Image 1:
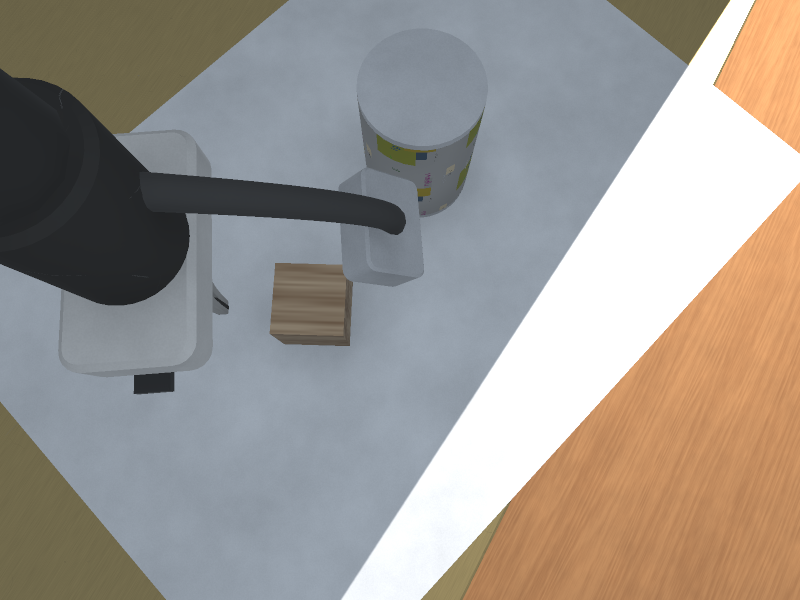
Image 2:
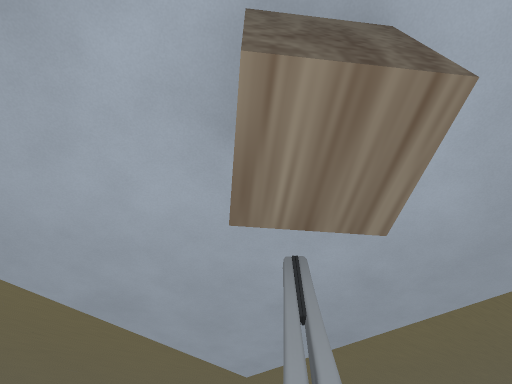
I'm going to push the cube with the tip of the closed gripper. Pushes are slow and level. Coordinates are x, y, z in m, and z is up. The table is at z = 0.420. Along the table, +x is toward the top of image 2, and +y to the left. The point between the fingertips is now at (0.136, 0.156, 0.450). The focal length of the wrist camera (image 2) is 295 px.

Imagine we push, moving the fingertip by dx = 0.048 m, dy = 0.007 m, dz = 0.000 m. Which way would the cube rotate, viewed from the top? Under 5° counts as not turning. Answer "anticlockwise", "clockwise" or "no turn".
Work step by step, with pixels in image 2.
The push goes from (294, 260) to (283, 162).
In image 2, it goes mostly up.
The center of mass is at (315, 120). Projected to the push's height, it's at (318, 131).
The push's line passes left of the center of mass.
Pushing up, left of the center of mass, turns it clockwise.
Answer: clockwise
